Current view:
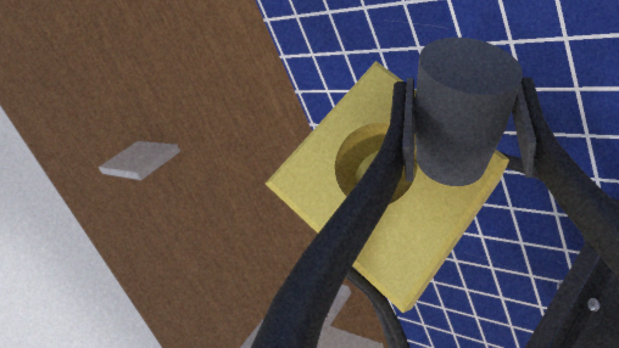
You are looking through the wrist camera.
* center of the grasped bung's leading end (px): (451, 159)
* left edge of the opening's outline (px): (334, 163)
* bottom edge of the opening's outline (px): (373, 207)
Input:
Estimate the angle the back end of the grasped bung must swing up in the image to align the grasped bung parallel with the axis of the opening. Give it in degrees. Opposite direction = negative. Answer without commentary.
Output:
-33.5
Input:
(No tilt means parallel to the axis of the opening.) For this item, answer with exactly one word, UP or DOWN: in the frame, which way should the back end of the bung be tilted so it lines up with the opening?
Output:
DOWN
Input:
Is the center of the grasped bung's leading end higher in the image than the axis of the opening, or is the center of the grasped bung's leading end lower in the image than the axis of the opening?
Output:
lower
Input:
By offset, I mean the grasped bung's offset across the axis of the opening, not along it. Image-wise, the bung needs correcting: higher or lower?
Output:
Higher
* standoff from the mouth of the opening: 11.8 mm
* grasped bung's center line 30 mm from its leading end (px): (468, 76)
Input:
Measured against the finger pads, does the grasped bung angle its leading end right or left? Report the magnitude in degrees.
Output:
left, 10.3°
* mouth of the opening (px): (376, 163)
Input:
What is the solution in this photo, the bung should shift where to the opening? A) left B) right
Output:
A
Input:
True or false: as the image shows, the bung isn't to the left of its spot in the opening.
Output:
True
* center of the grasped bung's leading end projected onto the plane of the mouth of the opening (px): (451, 168)
